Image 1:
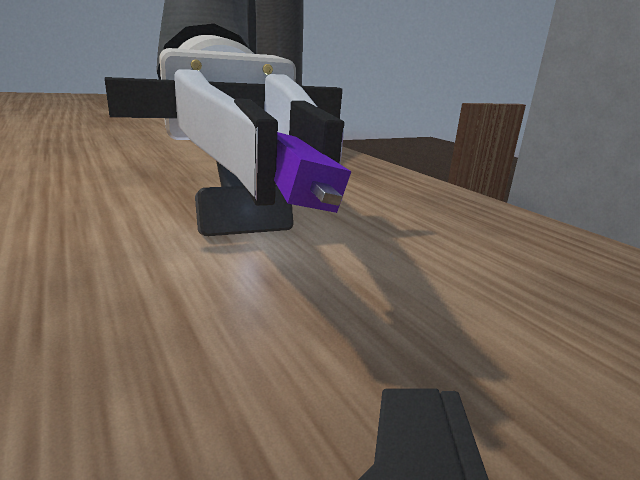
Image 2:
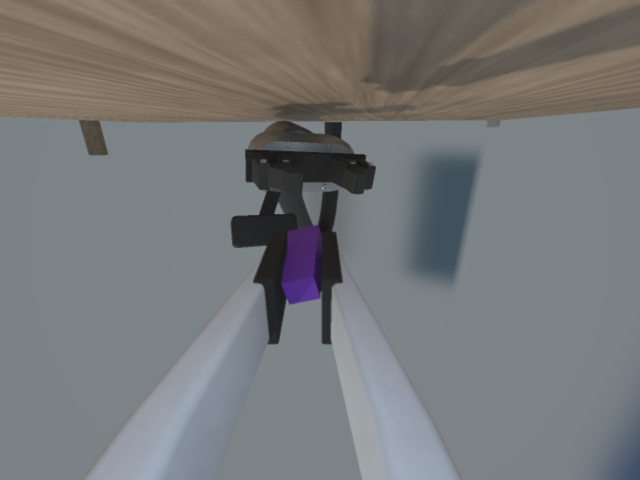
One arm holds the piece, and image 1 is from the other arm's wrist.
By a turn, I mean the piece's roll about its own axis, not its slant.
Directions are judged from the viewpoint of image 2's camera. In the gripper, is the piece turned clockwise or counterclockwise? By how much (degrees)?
counterclockwise, 14°
